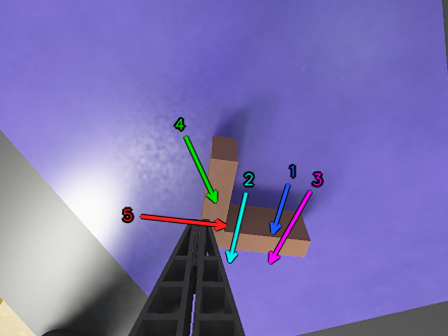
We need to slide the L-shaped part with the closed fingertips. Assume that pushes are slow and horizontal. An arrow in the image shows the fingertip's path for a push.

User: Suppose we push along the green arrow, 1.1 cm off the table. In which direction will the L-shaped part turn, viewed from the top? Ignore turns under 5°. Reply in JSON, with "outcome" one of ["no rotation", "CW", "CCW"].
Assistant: {"outcome": "no rotation"}
